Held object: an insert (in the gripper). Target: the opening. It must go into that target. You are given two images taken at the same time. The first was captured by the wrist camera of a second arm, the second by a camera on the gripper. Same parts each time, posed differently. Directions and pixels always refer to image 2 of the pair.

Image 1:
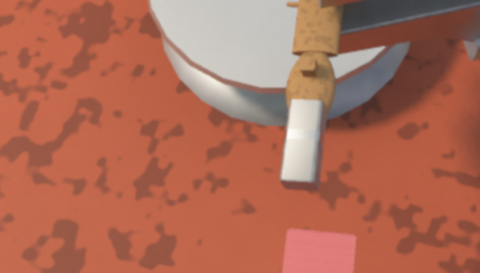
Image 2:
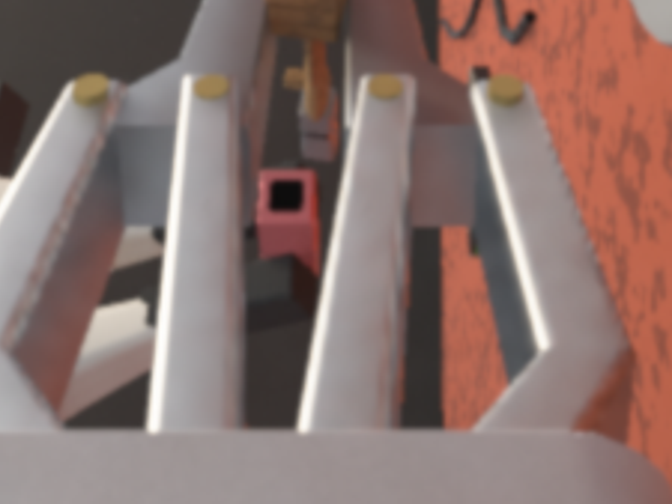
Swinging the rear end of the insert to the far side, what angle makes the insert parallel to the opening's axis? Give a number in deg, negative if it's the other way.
0
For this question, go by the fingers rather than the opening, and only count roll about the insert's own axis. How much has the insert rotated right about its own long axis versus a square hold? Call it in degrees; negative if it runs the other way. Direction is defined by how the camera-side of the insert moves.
-9
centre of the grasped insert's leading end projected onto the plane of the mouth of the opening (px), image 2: (322, 173)

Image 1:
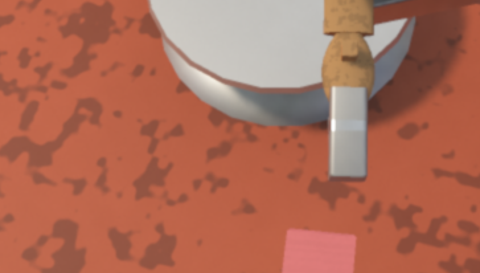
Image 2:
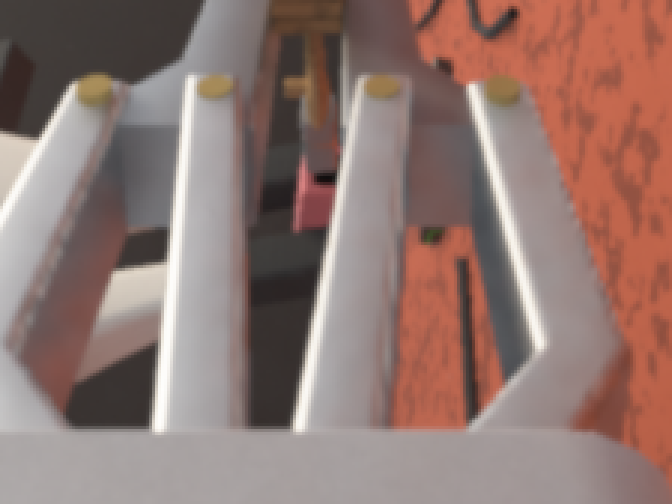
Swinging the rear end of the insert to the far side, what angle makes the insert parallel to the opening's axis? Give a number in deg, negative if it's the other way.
-4
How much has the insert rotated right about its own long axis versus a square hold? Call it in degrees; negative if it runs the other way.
0
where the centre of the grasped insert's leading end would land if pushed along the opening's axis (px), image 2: (317, 184)
